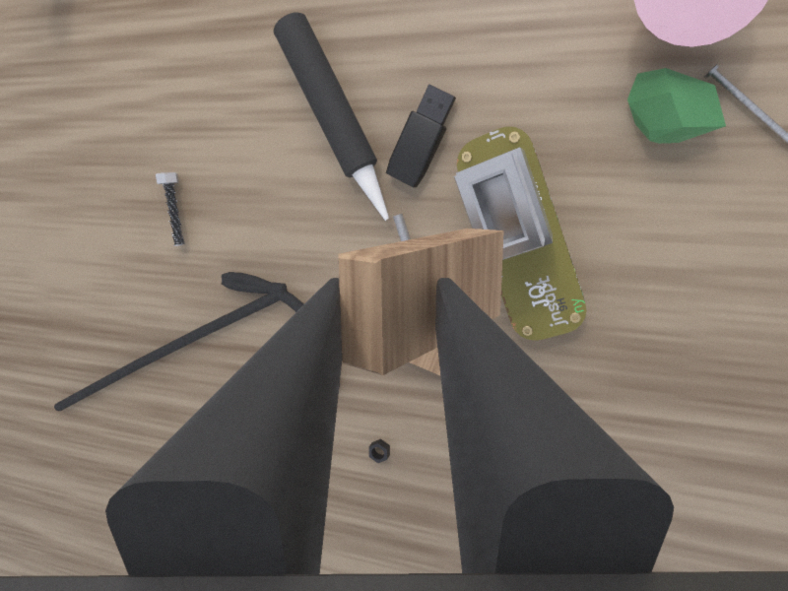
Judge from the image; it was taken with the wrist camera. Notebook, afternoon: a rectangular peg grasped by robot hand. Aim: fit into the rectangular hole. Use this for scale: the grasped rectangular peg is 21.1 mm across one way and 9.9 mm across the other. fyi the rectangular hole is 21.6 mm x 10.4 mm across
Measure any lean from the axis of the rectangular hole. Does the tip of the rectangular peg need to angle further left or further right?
Further left
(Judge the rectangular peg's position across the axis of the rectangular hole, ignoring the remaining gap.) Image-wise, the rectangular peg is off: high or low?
Low
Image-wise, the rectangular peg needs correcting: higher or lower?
Higher
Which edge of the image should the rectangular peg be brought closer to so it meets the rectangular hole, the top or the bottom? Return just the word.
top
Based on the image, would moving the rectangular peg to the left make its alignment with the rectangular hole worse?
No
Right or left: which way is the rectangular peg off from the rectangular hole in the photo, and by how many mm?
Right, 1.4 mm
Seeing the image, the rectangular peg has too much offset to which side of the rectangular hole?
The right
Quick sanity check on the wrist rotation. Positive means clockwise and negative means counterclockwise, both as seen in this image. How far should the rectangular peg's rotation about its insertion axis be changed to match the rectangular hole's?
-21°
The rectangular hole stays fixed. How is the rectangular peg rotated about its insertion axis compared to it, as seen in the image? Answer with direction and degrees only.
clockwise 21 degrees
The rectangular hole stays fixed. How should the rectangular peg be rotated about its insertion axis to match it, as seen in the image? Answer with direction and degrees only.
counterclockwise 21 degrees
